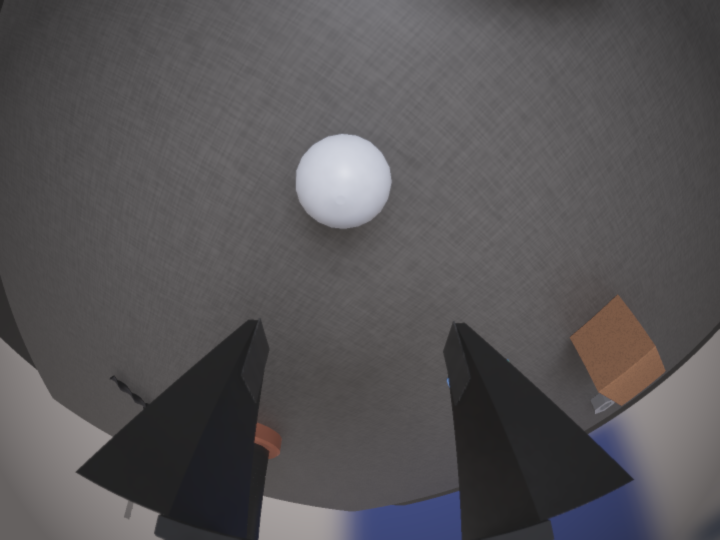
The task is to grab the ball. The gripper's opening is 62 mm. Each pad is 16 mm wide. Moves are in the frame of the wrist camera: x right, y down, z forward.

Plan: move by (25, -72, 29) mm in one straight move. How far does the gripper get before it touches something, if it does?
About 43 mm

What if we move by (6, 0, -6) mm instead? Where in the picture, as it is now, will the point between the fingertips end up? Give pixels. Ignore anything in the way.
(376, 341)

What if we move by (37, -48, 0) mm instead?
(463, 196)
